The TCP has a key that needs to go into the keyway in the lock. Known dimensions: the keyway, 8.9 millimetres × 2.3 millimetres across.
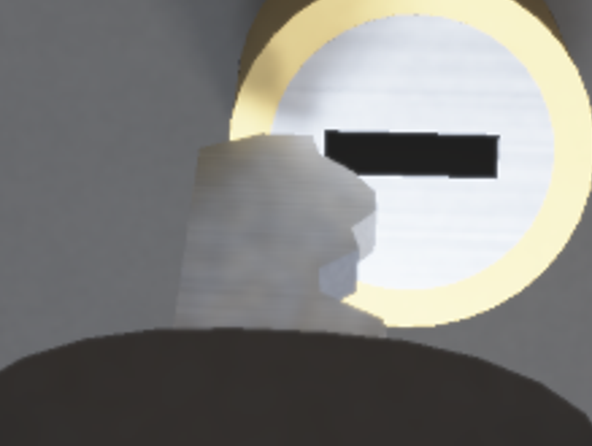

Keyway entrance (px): [410, 154]
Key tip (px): [286, 153]
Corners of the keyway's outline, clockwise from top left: [324, 129], [499, 134], [496, 178], [323, 173]
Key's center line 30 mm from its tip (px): [279, 387]
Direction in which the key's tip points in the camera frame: [0.05, -0.37, 0.93]
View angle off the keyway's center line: 15°
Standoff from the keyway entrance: 3 mm
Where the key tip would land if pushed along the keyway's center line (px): [287, 139]

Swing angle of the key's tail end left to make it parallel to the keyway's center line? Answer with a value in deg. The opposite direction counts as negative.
0

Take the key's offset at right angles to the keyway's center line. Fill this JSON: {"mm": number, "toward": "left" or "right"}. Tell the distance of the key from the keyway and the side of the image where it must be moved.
{"mm": 6, "toward": "right"}

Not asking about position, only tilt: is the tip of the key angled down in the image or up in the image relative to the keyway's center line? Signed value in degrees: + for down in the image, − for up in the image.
-3

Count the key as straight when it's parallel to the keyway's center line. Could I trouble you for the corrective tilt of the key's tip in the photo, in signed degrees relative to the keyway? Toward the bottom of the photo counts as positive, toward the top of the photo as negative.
+3°

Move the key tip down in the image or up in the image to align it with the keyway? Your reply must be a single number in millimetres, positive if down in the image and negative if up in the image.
1

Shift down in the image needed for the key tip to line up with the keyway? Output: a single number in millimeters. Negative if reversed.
1
